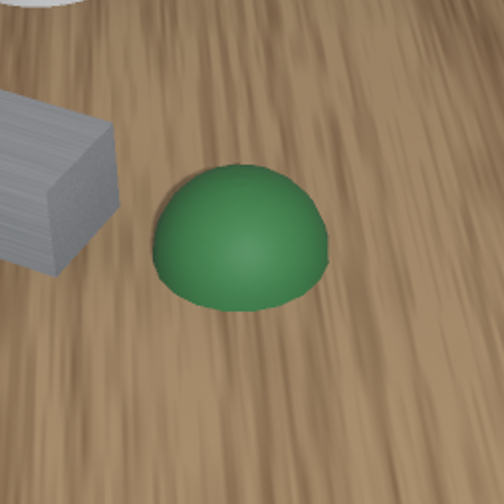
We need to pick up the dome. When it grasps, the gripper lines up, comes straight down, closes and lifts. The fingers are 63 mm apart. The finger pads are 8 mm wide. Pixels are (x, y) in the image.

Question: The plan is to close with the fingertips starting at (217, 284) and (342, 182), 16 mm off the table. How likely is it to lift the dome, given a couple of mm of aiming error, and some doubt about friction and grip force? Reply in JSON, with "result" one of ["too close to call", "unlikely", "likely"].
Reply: {"result": "unlikely"}
